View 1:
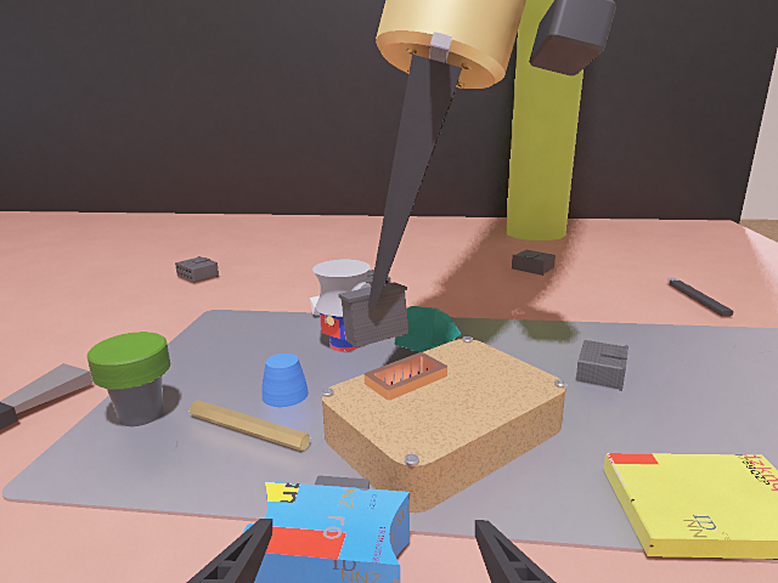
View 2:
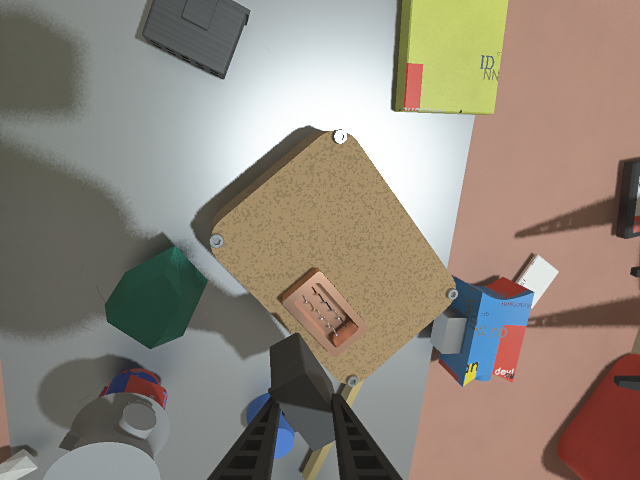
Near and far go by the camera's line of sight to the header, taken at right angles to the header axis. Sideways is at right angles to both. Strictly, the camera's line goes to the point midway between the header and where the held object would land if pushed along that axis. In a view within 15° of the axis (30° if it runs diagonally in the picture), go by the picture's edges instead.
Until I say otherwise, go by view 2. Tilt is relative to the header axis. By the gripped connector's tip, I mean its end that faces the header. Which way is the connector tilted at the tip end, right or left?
Right
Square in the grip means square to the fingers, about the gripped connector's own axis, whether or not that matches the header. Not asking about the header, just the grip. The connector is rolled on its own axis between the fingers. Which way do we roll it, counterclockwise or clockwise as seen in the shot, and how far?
Clockwise, 28.9°
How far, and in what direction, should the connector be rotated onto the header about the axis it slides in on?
9.7 degrees counterclockwise
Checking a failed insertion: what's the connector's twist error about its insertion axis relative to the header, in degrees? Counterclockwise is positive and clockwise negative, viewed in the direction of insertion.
-9.7°
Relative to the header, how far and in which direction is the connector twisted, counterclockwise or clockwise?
It's twisted 9.7° clockwise.
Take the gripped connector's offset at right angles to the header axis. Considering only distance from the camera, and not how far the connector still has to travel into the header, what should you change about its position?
Move it closer to the camera
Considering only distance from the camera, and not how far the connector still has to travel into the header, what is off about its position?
It is too far from the camera
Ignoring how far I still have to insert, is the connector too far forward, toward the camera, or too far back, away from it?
It's too far back.
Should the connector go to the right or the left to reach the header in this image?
The right
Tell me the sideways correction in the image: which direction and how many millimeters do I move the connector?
Right, 20.0 mm
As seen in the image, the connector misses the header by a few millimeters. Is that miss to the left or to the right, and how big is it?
To the left, 20.0 mm
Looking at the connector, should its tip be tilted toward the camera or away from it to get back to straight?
away
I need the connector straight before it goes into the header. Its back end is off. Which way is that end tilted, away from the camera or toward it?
Away from the camera.
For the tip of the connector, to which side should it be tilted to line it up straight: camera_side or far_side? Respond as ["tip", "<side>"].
["tip", "far_side"]
